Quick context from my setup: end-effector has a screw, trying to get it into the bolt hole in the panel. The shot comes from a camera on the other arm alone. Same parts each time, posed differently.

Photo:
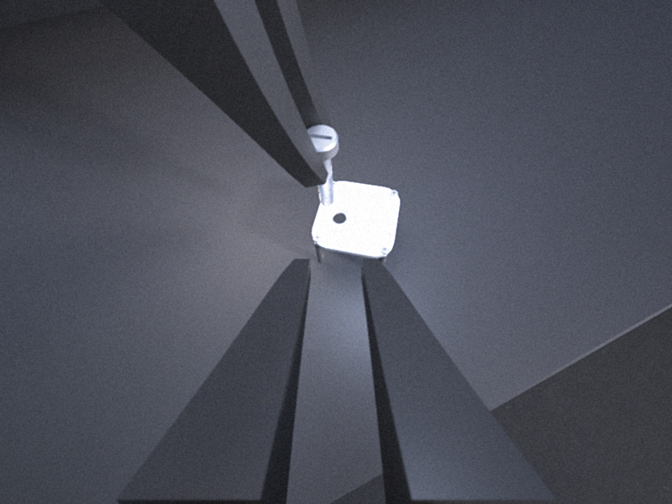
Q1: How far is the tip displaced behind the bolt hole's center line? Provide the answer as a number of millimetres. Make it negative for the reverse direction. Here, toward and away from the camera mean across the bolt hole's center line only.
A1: 1.4
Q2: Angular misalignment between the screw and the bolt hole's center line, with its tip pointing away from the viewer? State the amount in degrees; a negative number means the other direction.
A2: 3
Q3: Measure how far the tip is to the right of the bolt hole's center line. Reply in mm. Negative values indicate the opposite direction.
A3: -7.8

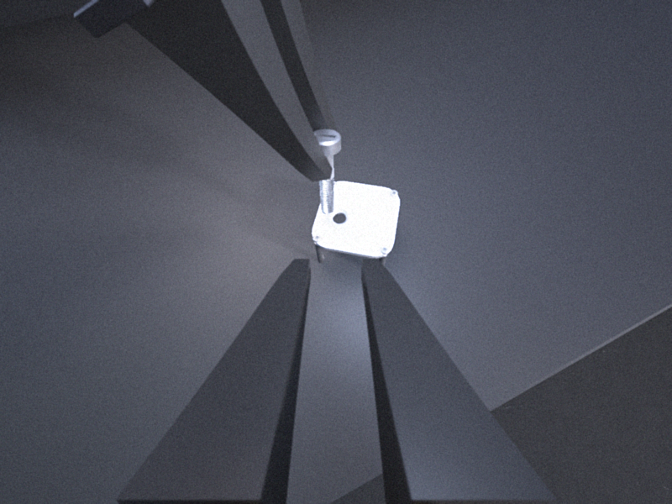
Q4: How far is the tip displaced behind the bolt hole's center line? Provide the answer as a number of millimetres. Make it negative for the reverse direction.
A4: 1.5
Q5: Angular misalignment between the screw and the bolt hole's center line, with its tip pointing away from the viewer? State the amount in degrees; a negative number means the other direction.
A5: -13
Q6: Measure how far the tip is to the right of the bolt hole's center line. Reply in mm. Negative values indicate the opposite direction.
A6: -8.2

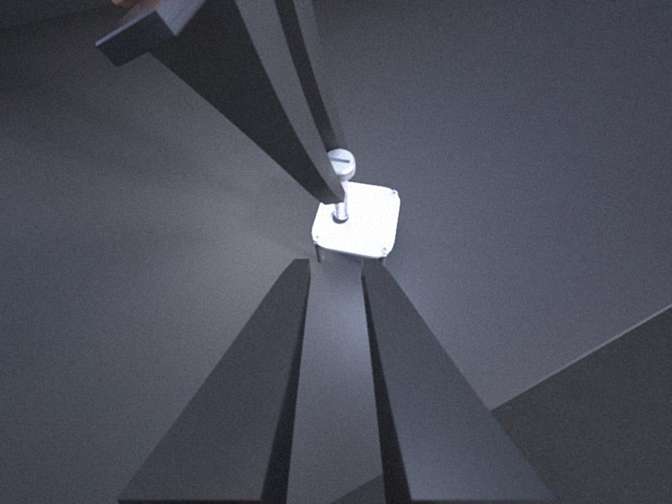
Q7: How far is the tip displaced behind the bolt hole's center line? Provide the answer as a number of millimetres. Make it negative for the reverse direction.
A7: 1.6
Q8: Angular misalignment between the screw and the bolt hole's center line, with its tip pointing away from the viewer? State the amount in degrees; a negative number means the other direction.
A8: 3
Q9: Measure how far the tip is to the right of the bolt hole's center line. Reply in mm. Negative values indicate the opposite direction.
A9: 1.7

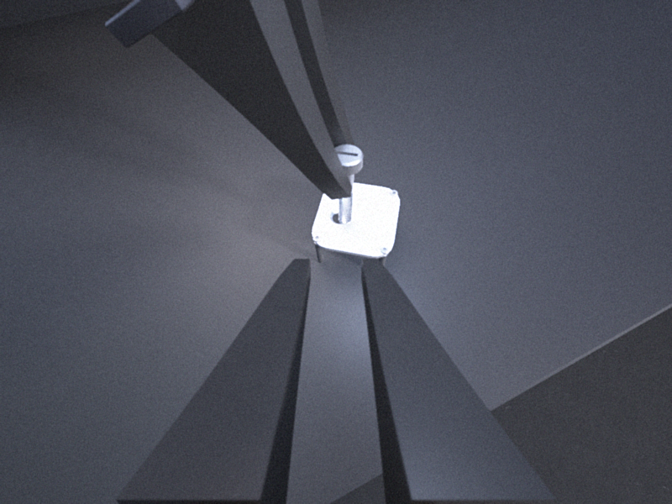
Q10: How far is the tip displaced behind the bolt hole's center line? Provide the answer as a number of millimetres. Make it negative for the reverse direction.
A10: -4.5
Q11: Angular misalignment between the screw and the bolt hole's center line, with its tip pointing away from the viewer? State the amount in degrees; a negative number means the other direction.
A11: -6
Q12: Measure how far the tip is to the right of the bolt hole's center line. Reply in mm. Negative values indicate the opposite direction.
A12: 4.3

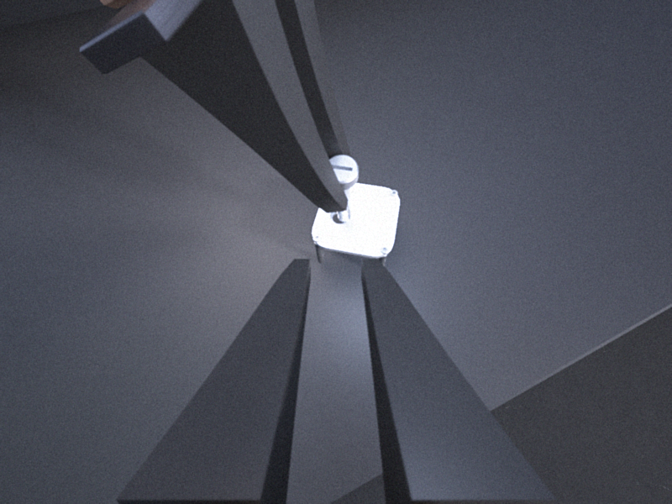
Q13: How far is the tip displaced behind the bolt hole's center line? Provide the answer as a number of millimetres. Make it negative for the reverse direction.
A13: -2.2
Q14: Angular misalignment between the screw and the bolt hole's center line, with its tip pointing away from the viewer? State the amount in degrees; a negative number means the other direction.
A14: 8
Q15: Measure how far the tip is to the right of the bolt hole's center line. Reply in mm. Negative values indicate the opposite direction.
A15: 3.9

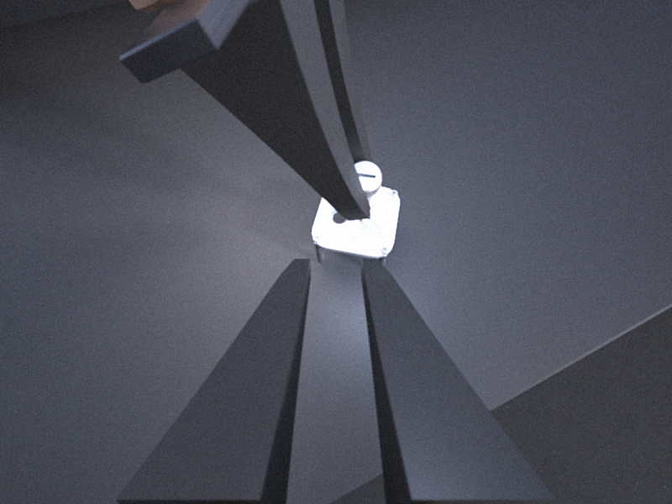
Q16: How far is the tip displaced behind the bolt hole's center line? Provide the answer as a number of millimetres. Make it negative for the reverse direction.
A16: -4.1
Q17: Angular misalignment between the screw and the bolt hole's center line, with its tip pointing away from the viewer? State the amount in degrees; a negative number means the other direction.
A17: 12
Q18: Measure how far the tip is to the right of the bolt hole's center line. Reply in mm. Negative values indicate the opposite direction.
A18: 18.5

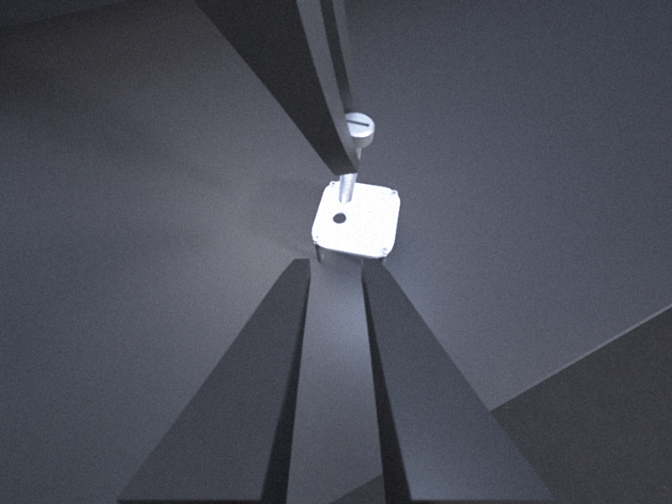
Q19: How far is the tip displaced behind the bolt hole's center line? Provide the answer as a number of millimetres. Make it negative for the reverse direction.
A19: -2.9
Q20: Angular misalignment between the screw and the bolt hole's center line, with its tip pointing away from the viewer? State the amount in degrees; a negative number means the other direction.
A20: -3
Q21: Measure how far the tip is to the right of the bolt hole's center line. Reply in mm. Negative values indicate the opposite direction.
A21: 4.3

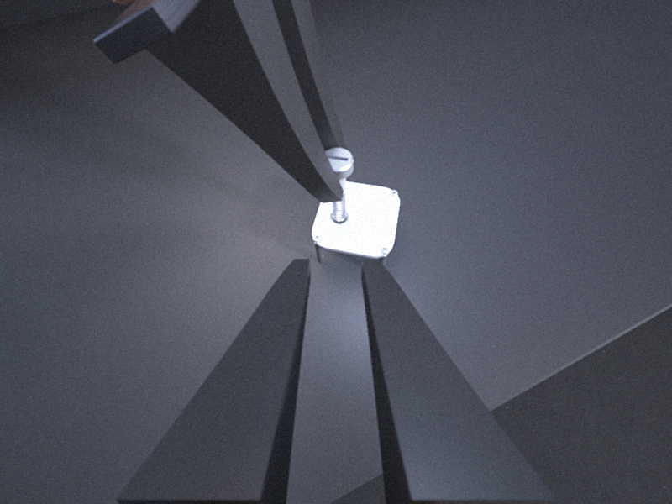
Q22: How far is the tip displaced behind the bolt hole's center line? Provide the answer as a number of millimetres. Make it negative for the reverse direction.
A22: 0.0
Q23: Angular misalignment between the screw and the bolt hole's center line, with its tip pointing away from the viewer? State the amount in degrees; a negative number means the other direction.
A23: 0
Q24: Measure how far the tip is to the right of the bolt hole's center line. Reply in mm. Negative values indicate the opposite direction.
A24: 0.0
